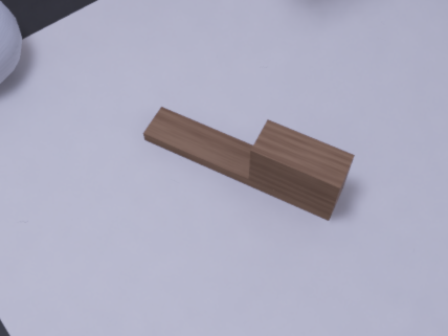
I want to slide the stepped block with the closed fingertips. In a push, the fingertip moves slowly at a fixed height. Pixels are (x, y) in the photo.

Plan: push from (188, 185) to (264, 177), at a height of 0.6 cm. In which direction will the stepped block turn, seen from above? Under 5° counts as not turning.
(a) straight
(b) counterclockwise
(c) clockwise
c
